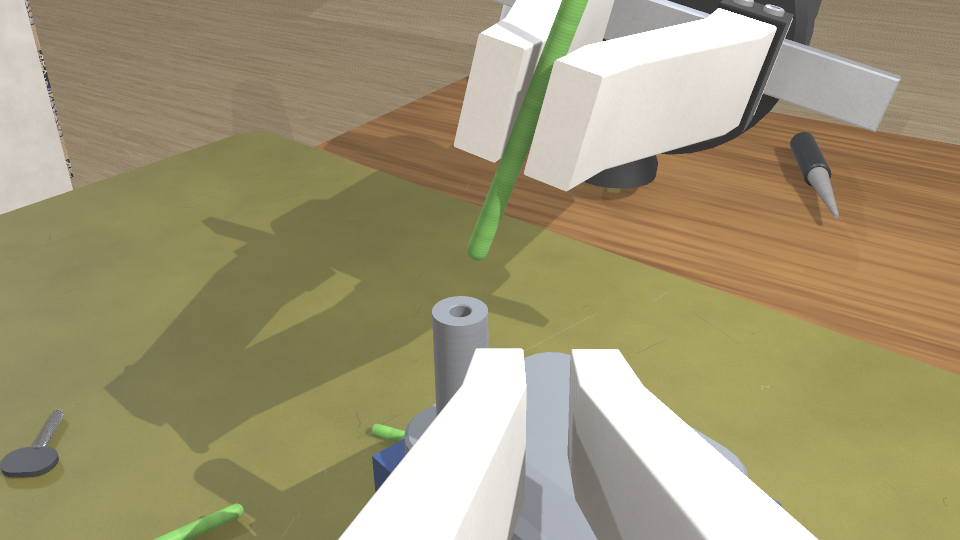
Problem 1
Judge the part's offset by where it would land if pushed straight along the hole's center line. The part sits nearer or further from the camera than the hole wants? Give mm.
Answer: Further, 2.3 mm.

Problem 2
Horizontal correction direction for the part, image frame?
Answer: left

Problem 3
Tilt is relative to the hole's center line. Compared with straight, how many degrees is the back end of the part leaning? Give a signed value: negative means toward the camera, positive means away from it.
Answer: -2°

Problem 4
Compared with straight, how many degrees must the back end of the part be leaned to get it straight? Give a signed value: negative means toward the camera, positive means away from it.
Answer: +2°

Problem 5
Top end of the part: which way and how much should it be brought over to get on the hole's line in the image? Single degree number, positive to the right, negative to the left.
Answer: -19°
